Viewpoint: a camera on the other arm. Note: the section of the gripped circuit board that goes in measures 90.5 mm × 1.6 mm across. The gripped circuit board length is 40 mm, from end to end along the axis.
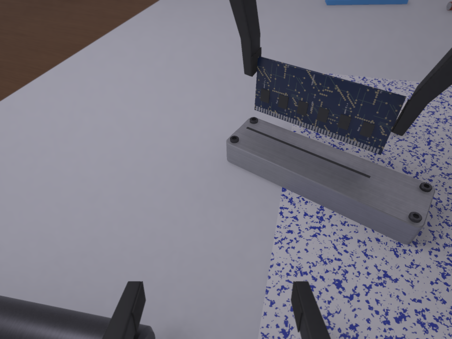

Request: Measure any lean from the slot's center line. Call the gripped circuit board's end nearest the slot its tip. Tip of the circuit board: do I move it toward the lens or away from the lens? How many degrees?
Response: Away from the lens, 3°
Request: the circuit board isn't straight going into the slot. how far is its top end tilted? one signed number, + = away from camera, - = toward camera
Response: +3°
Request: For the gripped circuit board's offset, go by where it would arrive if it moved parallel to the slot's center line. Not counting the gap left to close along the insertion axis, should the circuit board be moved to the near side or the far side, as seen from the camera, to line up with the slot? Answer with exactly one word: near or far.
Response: near
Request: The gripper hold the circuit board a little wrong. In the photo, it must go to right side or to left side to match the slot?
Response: Left side
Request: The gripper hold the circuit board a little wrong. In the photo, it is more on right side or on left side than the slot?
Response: Right side
